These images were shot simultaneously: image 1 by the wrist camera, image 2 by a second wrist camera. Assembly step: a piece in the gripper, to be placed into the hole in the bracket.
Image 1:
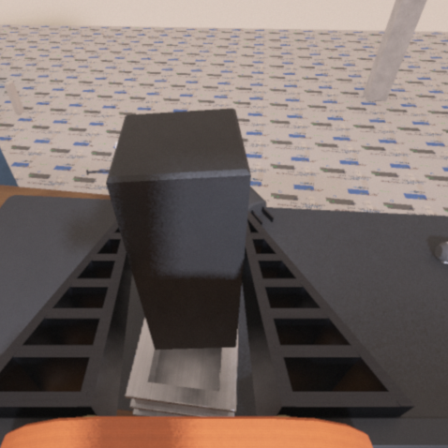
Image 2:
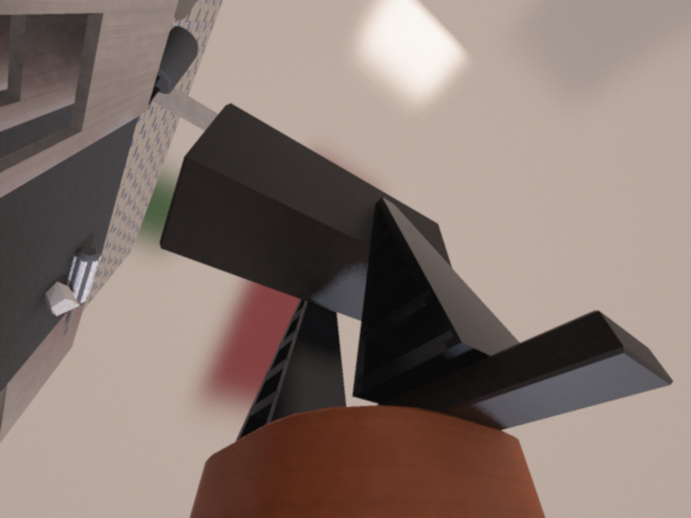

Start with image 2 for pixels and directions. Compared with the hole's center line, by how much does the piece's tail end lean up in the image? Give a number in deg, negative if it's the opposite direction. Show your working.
Tip at x=193, y=172
50 mm back along its center line: x=321, y=232
If it were straight, that would be at x=319, y=235
The difference has a component of 3.9 px up in the image
At about 2.46 px/mm, that's 3.9 / 2.46 = 1.6 mm
Its tail end leans asin(1.6 / 50) = 2° that way, so its tip points down in the image
So: +2
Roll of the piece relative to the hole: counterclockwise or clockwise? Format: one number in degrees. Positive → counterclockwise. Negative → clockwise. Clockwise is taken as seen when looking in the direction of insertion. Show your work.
Across its tip, its midline runs from x=181, y=208 to x=207, y=127
Matched to the hole, that would run from x=178, y=212 to x=210, y=124
So it's rolled about 8° counterclockwise
So: +8
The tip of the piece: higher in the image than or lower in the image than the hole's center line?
Lower
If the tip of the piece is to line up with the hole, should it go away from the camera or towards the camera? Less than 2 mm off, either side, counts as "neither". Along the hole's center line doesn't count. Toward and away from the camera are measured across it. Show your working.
Image 2: tip at x=193, y=172, hole at x=47, y=91
Image 1: tip at x=194, y=313, hole at x=187, y=351
Let g be the gap along the axis, d the offset away from image 2's camera, and s the offset downward in image 2
s ≈ 2.0 mm
In image 2 it looks 37.5 mm out along the axis: 0.91 g + 0.41 d = 37.5
In image 1 it looks 4.6 mm across the axis (right is positive): 0.66 d + 0.75 s = 4.6
Solving: g = 39.1 mm, d = 4.7 mm
So: Towards
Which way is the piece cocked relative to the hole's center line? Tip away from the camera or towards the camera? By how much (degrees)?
Away, 1°
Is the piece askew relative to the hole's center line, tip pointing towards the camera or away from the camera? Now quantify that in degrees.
Away, 1°
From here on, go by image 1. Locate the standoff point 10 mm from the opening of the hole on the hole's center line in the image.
x=187, y=344
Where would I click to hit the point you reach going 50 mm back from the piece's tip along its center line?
x=188, y=250
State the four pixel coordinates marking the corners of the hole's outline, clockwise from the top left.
x=160, y=318, x=223, y=324, x=219, y=391, x=147, y=382
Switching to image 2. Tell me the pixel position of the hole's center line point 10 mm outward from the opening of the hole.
x=90, y=112
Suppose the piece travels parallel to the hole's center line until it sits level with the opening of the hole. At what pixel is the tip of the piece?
x=53, y=102
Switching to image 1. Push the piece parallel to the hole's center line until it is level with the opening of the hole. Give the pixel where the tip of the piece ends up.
x=195, y=347
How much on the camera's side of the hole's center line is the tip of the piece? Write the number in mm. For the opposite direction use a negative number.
-2.3
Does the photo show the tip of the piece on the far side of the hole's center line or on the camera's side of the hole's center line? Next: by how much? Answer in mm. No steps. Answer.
Far side, 2.3 mm
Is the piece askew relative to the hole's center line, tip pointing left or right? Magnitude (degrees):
Right, 2°
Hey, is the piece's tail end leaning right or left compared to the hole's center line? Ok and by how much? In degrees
Left, 2°
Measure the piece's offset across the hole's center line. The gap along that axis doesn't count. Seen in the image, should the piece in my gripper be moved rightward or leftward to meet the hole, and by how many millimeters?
Leftward, 4.6 mm
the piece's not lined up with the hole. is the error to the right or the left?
to the right
